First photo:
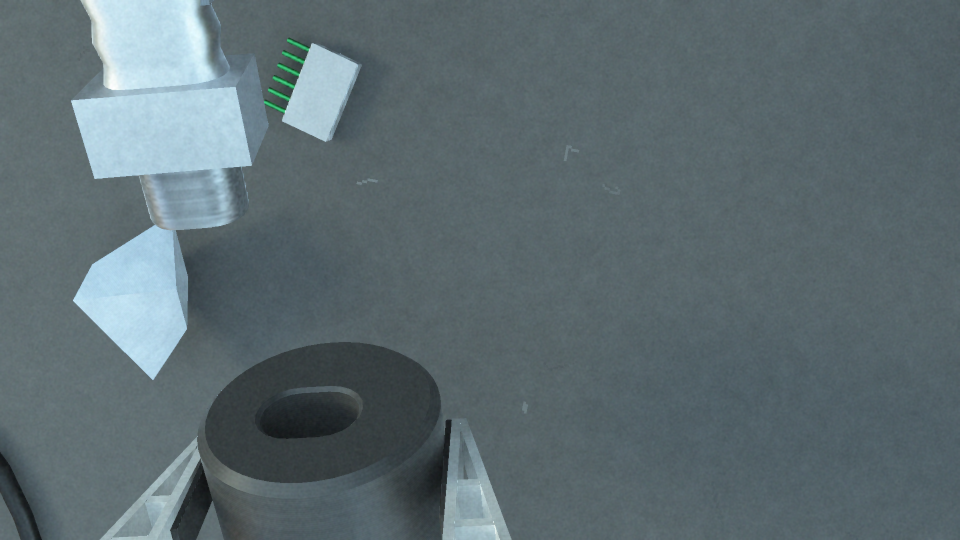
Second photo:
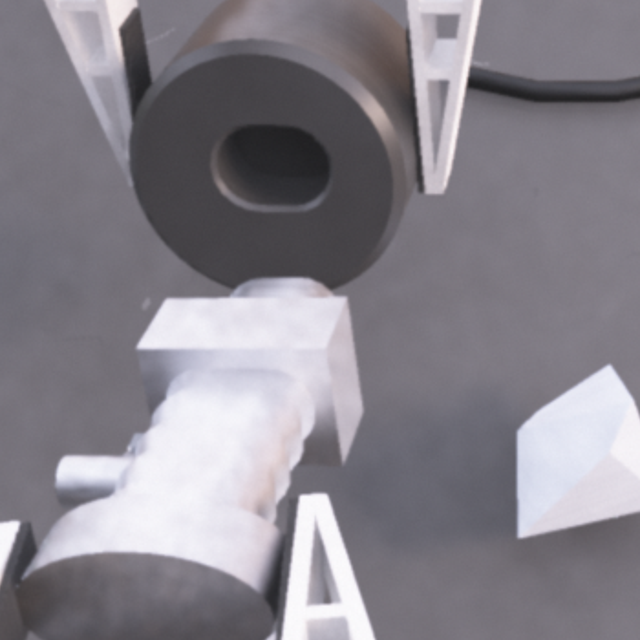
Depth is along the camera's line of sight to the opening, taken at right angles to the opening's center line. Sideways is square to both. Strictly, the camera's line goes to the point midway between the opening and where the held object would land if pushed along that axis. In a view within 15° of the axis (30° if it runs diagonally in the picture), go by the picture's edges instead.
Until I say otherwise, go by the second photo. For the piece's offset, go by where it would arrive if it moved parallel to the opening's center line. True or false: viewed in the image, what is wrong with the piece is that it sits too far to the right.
True
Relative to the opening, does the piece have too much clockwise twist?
No.
